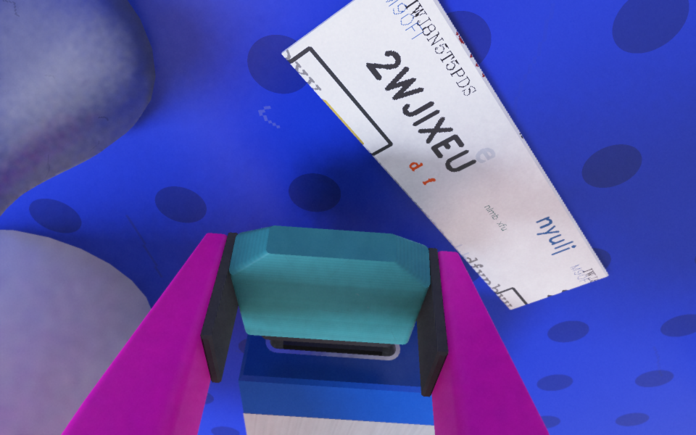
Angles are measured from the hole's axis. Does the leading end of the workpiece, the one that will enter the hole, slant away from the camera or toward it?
away

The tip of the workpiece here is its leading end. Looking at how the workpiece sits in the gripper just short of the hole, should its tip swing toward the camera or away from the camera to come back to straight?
Its tip should swing 9.1° toward the camera.

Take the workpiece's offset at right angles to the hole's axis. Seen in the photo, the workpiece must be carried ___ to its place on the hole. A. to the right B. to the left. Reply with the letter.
A

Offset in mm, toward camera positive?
3.6 mm
